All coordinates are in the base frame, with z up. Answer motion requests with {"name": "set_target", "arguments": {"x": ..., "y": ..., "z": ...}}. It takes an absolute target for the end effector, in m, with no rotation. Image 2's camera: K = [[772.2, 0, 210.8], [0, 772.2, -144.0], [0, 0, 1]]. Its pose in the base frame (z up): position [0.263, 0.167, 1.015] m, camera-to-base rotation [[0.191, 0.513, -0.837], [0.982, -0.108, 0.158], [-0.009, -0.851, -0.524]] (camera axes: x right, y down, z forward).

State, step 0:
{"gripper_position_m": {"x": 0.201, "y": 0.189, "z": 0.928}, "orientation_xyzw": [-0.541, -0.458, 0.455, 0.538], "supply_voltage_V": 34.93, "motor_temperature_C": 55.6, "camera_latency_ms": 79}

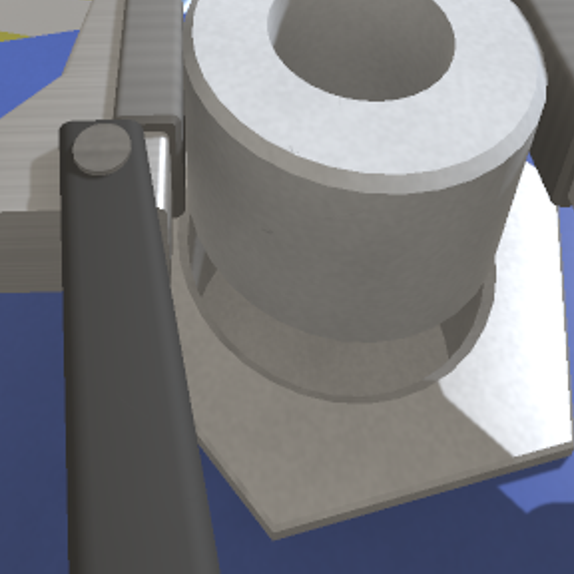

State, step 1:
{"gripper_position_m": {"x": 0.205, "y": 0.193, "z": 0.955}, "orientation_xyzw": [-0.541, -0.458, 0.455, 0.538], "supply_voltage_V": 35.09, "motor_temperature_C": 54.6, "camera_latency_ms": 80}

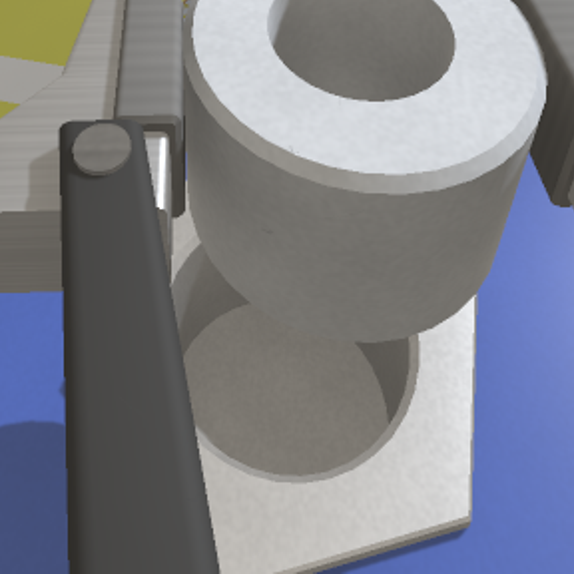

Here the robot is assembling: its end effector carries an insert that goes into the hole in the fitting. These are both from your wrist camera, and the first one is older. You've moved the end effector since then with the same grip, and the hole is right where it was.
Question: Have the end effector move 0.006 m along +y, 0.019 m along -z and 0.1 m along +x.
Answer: {"name": "set_target", "arguments": {"x": 0.305, "y": 0.199, "z": 0.936}}
